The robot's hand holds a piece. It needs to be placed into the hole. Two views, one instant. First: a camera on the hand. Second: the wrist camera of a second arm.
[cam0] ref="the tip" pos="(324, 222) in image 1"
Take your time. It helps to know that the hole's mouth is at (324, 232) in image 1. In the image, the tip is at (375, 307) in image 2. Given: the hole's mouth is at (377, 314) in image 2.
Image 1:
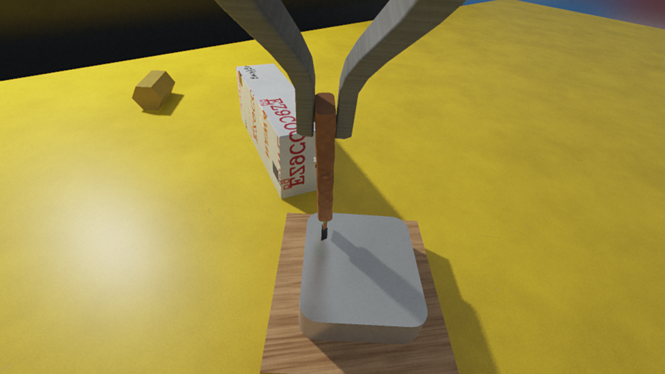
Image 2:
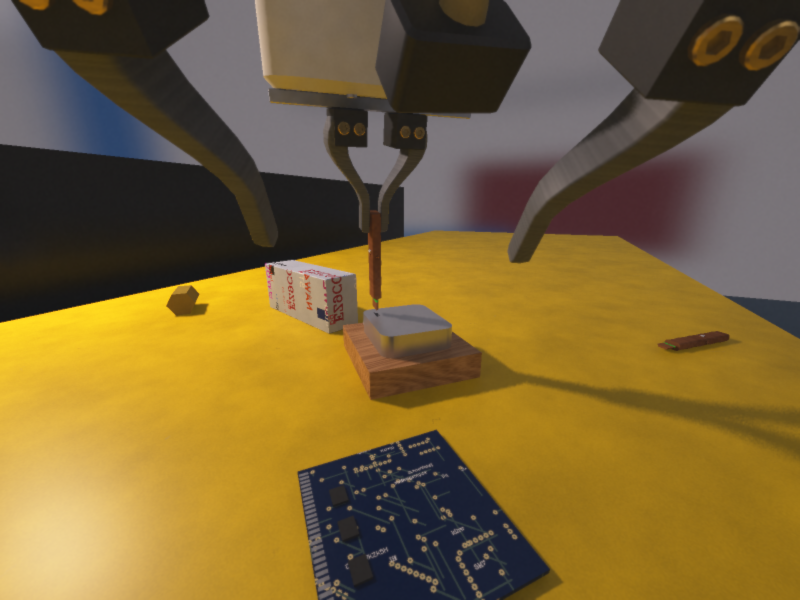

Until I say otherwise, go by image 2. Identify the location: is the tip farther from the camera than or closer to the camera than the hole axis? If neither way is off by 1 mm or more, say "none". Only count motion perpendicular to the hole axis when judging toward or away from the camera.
Farther
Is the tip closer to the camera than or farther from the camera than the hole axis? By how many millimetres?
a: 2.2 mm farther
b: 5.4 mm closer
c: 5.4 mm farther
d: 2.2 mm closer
a
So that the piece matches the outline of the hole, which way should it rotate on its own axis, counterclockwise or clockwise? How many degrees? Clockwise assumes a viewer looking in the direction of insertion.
5° clockwise
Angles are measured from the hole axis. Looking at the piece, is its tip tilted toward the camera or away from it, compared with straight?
away
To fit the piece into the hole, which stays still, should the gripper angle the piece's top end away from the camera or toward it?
Angle the top end 14 degrees away from the camera.
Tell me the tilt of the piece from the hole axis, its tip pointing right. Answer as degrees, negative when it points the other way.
0
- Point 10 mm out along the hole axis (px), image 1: (325, 217)
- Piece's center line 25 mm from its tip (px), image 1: (324, 191)
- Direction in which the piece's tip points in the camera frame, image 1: [-0.01, 0.61, 0.80]
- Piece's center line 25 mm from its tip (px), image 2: (375, 276)
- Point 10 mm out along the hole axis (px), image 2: (376, 301)
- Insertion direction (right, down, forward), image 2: [0.00, 0.96, 0.28]
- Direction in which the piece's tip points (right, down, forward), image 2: [-0.02, 0.87, 0.50]
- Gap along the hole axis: 4.4 mm
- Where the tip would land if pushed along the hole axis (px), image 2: (375, 313)
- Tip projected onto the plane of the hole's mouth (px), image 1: (324, 228)
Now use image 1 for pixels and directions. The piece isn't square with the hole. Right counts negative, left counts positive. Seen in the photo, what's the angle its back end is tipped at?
3°
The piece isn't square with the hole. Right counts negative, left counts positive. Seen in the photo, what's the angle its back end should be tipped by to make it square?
-3°
